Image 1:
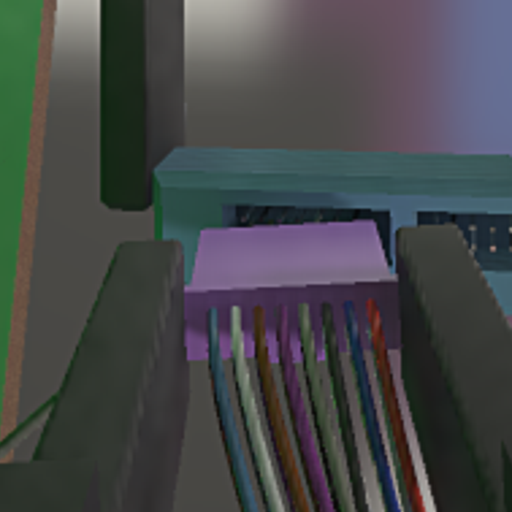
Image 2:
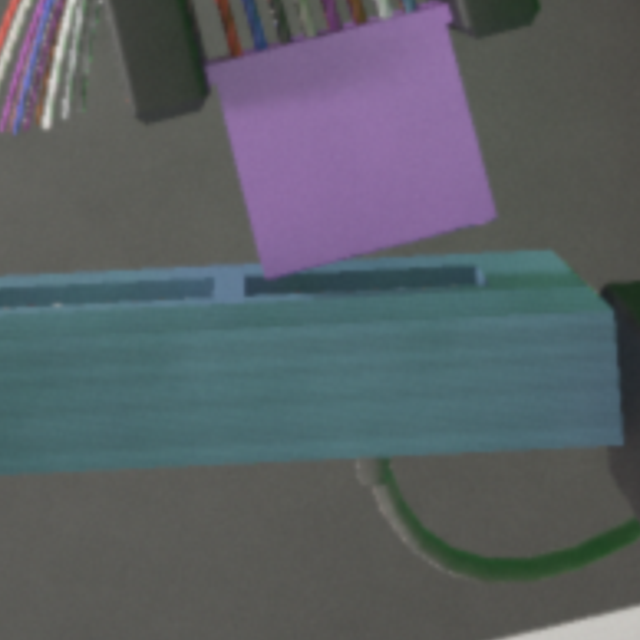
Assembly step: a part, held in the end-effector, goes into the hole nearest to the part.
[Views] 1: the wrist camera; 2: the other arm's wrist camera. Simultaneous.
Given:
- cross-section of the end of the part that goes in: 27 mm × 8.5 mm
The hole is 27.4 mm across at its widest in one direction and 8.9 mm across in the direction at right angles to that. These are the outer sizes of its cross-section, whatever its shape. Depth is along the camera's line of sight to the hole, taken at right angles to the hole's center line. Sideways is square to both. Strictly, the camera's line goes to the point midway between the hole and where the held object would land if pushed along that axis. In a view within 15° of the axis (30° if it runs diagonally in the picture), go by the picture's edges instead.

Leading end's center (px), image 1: [289, 251]
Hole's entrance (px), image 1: [305, 234]
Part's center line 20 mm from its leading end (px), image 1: [291, 305]
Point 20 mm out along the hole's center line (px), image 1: [282, 285]
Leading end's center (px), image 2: [377, 241]
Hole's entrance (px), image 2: [363, 280]
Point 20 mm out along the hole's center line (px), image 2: [353, 103]
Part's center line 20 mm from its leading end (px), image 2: [333, 72]
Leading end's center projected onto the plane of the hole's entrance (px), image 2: [379, 276]
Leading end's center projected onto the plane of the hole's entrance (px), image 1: [293, 242]
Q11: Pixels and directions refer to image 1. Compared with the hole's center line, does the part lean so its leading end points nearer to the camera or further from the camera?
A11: Further
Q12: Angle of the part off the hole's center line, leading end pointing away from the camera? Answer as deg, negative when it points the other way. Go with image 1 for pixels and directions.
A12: 6
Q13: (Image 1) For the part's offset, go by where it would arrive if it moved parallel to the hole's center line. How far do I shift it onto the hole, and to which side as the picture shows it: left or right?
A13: 1.2 mm to the right
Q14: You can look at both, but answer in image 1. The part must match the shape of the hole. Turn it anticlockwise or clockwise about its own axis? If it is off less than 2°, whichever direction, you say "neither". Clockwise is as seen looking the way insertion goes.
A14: neither
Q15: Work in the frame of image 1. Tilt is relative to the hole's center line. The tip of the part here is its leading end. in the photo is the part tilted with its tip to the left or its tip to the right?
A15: left
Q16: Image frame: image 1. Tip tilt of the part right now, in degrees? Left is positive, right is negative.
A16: +10°
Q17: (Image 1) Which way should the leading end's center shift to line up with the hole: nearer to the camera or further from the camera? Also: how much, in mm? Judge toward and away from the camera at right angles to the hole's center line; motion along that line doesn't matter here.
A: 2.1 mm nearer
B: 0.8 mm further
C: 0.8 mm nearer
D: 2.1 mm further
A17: A
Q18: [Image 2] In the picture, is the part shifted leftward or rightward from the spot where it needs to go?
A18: It's shifted rightward.
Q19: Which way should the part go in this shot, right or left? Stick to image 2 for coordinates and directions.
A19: It should go left.
